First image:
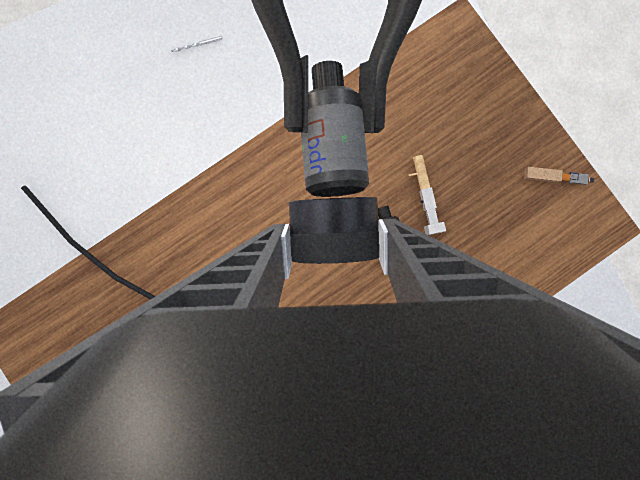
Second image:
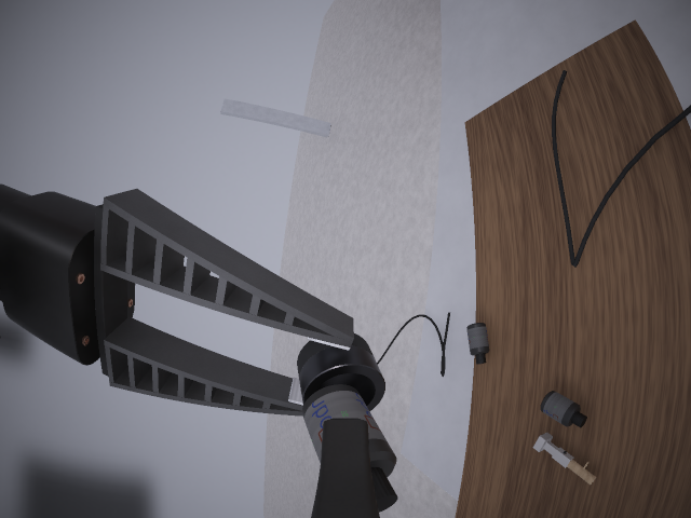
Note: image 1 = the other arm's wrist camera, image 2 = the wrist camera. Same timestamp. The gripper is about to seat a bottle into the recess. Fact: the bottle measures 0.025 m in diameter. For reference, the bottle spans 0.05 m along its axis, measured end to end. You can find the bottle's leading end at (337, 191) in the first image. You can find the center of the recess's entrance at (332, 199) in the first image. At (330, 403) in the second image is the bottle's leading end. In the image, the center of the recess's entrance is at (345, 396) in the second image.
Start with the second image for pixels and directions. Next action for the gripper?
Swing the bottle's rear end 8° left, pivoting on its leading end. Shift the bottle 6.8 mm right and 1.2 mm to the far side. Then push it straight in.
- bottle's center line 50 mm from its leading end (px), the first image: (326, 68)
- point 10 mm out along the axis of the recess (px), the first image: (331, 174)
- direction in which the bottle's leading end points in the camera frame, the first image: [0.08, 0.99, -0.08]
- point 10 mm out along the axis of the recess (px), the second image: (350, 413)
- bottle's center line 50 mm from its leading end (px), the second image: (379, 504)
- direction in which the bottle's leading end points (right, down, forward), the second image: [-0.34, -0.36, 0.87]
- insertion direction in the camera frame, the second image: [-0.21, -0.38, 0.90]
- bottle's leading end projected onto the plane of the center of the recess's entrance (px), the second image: (329, 398)
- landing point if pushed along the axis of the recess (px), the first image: (338, 198)

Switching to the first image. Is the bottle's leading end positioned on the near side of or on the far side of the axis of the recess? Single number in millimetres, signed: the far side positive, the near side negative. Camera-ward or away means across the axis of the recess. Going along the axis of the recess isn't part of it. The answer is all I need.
-6.6

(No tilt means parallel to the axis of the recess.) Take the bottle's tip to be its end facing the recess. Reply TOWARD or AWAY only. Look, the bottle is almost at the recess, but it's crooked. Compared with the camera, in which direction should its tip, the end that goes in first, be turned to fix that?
AWAY
